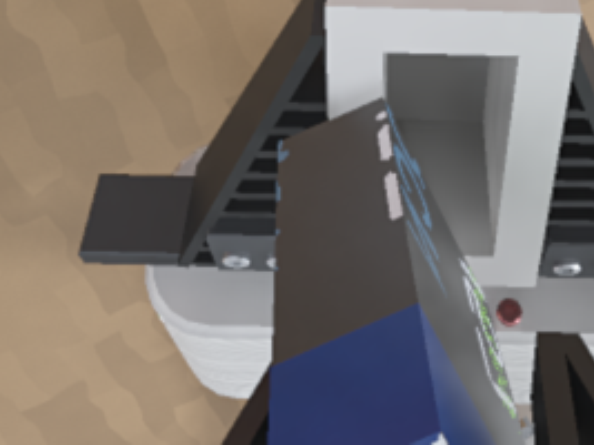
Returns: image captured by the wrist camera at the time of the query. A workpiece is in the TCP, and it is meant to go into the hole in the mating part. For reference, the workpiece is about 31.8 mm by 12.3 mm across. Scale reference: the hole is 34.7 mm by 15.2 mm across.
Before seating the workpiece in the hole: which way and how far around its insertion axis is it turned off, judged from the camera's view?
counterclockwise 24°

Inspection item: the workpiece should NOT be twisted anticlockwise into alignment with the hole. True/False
True

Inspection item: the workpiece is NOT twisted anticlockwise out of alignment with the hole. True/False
False

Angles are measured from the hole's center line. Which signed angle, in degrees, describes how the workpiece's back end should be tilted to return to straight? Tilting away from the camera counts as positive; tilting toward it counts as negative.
+13°

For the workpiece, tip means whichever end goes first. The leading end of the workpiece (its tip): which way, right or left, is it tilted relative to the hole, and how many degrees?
Left, 8°

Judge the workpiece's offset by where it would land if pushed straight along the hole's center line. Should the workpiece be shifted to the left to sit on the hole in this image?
No

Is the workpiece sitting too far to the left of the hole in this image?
Yes

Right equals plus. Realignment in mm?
6 mm

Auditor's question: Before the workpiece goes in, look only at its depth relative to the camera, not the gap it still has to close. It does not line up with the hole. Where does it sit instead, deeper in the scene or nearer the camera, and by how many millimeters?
Deeper in the scene, 1 mm
